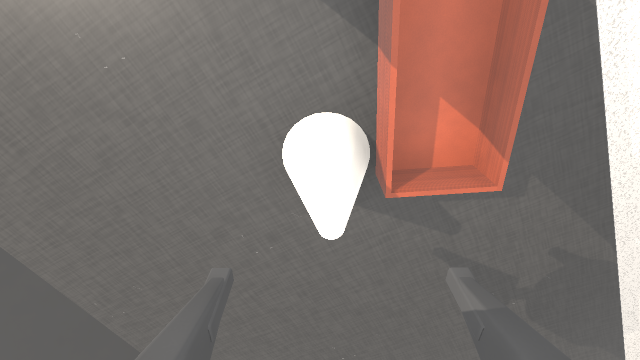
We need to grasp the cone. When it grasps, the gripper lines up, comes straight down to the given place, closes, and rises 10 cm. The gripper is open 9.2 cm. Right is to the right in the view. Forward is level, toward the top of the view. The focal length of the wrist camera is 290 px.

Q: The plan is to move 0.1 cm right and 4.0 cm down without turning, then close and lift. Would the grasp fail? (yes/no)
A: no

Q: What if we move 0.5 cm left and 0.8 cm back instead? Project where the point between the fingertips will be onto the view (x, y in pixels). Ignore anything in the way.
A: [328, 288]

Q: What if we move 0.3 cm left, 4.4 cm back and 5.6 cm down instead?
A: [327, 260]

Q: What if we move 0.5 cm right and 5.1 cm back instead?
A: [347, 348]

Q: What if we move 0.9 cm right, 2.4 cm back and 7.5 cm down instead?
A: [344, 219]
